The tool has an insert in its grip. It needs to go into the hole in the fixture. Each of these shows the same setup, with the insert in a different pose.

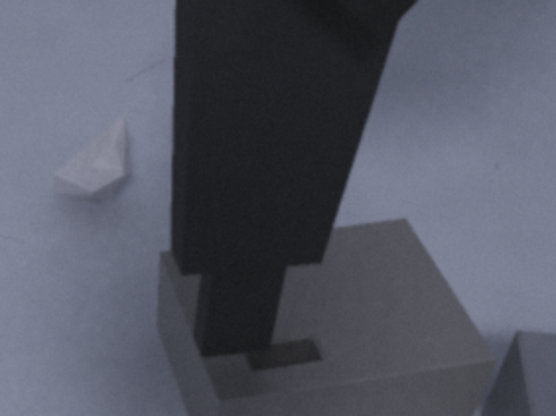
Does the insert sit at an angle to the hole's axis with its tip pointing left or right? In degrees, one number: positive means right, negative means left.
-2
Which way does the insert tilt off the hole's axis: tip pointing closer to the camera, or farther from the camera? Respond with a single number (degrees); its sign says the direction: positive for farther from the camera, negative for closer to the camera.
-5
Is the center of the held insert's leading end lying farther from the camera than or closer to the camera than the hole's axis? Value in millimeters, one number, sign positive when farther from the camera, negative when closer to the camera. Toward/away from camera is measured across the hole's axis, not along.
-4.2
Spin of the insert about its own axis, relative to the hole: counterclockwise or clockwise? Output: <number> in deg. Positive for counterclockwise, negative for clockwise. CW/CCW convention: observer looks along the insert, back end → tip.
0
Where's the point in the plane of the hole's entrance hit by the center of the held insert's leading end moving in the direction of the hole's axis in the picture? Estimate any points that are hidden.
[228, 361]

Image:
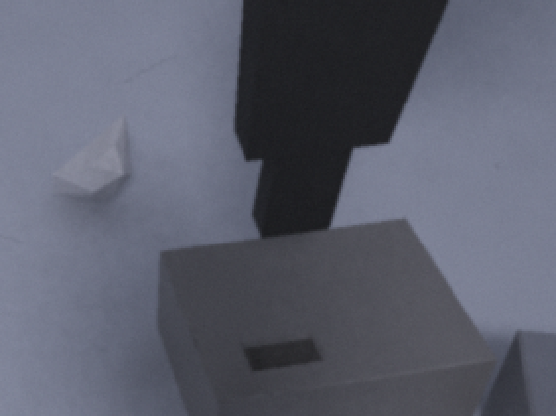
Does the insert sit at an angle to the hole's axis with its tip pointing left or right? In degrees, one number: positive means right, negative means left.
-3
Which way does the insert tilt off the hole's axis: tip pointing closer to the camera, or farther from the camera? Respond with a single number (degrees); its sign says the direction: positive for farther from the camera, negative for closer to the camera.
7
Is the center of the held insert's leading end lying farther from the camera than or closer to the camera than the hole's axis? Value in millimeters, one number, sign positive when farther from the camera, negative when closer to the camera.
10.5
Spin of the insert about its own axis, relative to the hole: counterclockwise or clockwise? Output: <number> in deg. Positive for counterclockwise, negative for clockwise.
0
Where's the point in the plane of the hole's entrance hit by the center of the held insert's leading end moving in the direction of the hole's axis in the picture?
[276, 307]

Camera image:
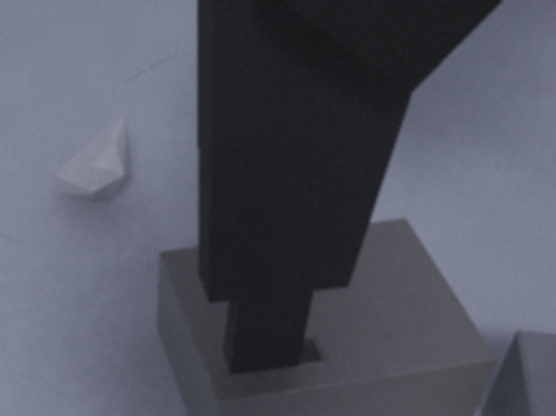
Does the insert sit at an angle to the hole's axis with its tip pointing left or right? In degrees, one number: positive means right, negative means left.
0
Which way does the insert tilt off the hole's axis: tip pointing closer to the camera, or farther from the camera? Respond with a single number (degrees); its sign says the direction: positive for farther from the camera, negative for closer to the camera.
0
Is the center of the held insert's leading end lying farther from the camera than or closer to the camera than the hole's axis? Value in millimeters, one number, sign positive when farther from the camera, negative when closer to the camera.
-3.1
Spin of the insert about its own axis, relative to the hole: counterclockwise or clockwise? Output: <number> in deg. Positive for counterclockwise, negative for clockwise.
-2
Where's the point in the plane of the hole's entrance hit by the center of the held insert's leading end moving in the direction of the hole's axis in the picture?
[260, 361]

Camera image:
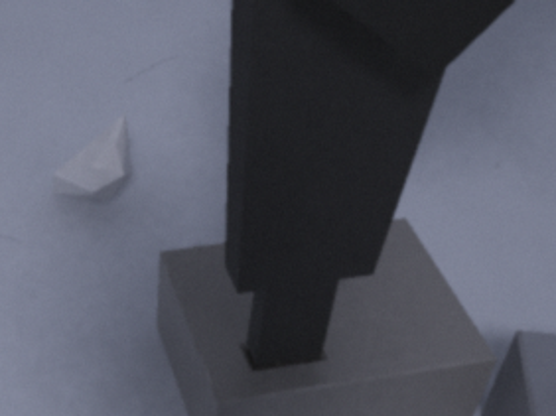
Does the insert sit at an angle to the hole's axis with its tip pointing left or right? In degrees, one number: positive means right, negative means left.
0
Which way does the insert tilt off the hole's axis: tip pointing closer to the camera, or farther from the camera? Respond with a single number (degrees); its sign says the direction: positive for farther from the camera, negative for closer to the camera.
0
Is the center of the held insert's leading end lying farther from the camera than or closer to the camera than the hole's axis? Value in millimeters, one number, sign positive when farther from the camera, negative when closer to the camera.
0.0
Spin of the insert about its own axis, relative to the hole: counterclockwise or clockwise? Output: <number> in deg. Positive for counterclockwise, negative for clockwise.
0
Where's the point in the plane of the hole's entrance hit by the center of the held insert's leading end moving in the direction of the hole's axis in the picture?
[283, 351]
